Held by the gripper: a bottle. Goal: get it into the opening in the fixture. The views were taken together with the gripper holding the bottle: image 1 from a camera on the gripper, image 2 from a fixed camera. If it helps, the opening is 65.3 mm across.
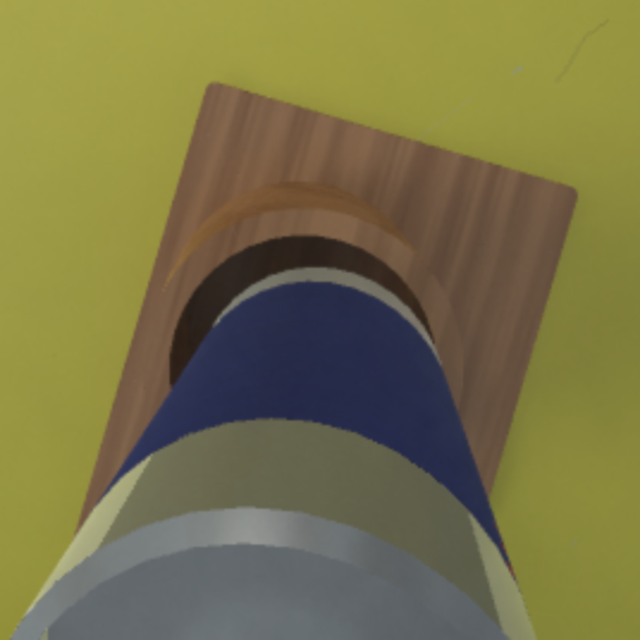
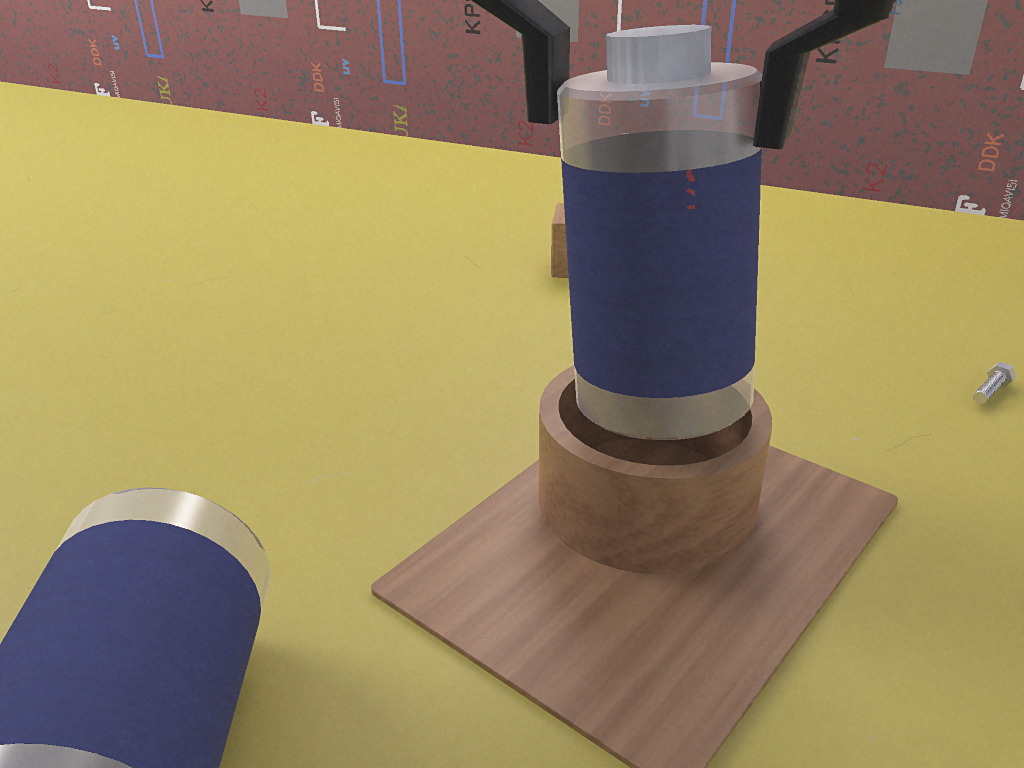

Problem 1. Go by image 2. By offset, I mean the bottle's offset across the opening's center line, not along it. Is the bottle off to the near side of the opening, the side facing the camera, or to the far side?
near

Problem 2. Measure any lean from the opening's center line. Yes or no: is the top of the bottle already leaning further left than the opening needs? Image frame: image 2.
yes

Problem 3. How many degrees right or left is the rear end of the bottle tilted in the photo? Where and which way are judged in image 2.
5° left.

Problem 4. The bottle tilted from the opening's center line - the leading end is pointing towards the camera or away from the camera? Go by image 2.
Towards

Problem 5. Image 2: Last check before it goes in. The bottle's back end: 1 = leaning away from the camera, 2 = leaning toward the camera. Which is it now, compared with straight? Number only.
1

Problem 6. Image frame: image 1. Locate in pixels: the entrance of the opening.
(303, 369)

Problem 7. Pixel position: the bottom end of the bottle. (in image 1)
(319, 390)

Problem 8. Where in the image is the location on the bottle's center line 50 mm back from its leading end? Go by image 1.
(304, 513)

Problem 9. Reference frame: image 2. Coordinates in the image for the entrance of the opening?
(654, 408)

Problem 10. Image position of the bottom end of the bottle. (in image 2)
(663, 400)

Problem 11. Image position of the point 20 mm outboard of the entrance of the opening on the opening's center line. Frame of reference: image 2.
(658, 357)

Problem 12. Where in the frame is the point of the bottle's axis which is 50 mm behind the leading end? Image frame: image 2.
(661, 256)

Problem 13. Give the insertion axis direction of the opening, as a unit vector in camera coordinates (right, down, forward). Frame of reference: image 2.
[0.01, 0.85, 0.52]

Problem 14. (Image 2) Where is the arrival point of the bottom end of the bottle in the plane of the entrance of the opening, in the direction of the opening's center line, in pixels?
(662, 414)

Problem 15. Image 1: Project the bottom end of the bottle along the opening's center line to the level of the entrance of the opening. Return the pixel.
(317, 379)

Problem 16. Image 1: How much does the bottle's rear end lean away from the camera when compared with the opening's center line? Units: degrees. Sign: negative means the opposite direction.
-4
